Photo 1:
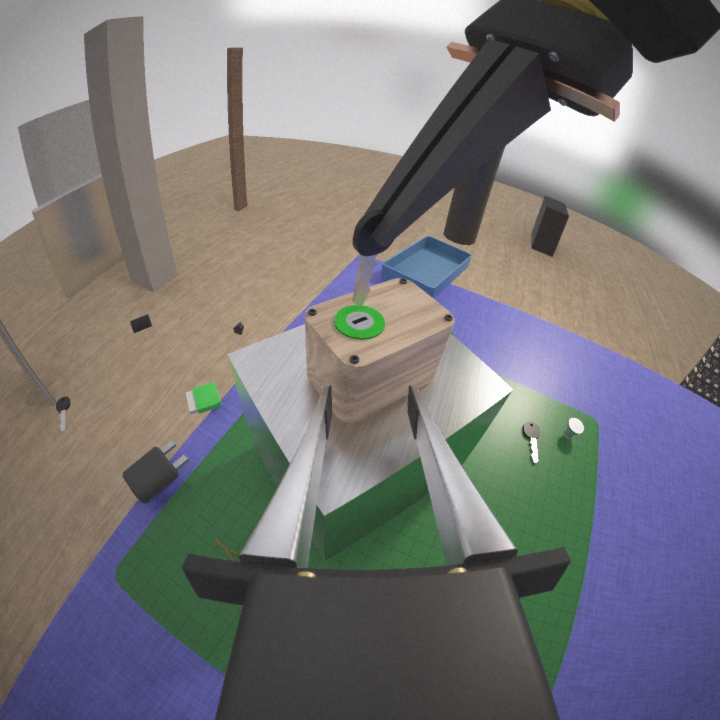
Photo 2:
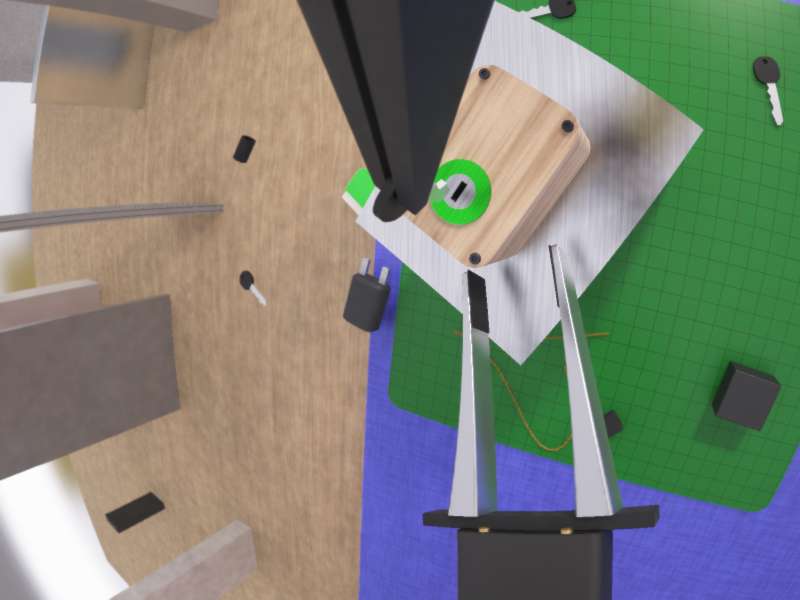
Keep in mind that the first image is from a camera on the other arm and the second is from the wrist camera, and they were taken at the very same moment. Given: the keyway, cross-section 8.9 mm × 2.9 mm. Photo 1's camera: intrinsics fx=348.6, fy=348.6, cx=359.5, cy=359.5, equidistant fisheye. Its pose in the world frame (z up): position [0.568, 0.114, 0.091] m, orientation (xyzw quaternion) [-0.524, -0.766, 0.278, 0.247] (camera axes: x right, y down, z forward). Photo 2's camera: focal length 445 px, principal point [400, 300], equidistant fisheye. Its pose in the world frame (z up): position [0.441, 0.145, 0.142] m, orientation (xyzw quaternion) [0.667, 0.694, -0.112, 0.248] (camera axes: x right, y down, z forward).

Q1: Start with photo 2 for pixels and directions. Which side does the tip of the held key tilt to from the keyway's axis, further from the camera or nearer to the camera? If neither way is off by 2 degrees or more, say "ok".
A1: further
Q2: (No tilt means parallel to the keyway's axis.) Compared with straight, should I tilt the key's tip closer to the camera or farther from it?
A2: Closer to the camera.
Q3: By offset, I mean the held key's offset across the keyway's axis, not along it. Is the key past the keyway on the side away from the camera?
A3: Yes
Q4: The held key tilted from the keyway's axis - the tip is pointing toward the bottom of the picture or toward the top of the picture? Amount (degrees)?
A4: up, 1 degree
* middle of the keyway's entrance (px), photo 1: [359, 320]
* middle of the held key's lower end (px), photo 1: [359, 304]
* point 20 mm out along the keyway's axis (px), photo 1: [363, 289]
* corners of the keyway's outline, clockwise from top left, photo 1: [351, 321], [365, 316], [368, 319], [354, 324]
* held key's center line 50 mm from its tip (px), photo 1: [379, 217]
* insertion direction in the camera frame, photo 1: [-0.09, 0.68, 0.72]
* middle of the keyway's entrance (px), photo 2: [458, 191]
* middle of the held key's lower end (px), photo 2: [445, 190]
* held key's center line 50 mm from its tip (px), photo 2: [391, 189]
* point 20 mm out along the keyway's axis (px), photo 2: [438, 189]
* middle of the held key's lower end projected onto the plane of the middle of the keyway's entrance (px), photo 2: [455, 192]
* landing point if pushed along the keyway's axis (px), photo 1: [357, 319]
